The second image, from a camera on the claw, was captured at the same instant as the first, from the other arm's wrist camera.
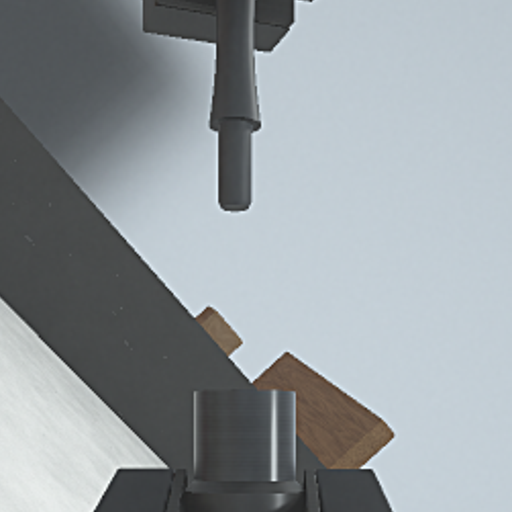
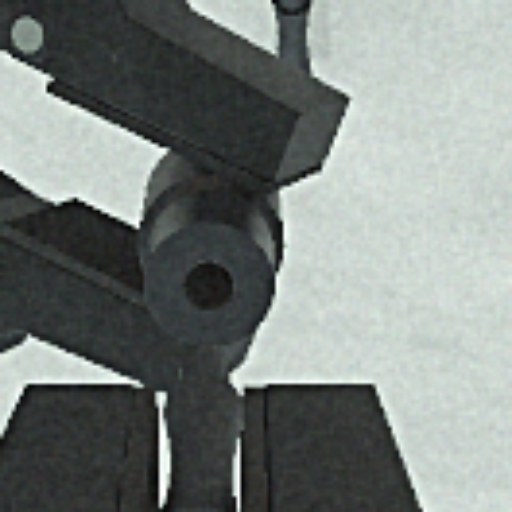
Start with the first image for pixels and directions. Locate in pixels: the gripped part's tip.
x=234, y=208
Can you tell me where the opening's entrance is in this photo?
x=244, y=392
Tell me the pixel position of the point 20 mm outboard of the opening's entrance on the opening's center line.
x=245, y=267
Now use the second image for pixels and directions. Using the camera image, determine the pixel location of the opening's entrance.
x=209, y=286
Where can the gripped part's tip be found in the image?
x=206, y=363
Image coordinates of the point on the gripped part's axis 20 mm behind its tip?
x=203, y=442
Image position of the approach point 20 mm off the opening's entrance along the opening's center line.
x=206, y=346
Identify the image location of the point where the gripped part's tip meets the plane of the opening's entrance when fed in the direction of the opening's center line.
x=209, y=272
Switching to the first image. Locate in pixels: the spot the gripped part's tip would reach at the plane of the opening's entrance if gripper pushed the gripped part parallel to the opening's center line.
x=234, y=392
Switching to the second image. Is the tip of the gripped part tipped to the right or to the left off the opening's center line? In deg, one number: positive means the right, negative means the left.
0
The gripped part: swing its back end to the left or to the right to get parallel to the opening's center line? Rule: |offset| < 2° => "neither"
neither
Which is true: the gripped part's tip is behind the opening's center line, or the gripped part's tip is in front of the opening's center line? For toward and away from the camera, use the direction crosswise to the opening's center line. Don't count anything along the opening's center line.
In front
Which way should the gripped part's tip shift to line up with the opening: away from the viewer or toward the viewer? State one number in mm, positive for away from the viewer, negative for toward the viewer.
+1.8
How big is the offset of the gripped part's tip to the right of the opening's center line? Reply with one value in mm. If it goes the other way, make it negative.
0.0
